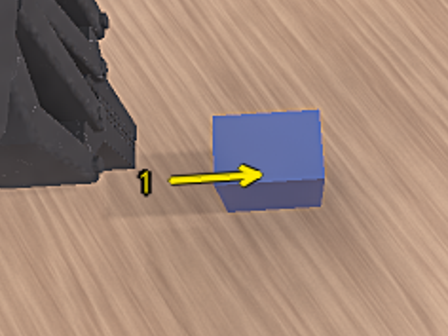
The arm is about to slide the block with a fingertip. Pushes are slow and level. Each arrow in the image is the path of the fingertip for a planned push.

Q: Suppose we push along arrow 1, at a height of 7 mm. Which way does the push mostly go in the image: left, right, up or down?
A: right

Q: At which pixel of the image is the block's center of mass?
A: (270, 164)

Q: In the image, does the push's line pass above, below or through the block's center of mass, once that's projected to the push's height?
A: Through it

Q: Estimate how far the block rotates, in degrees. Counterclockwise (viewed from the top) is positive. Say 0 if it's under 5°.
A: 0
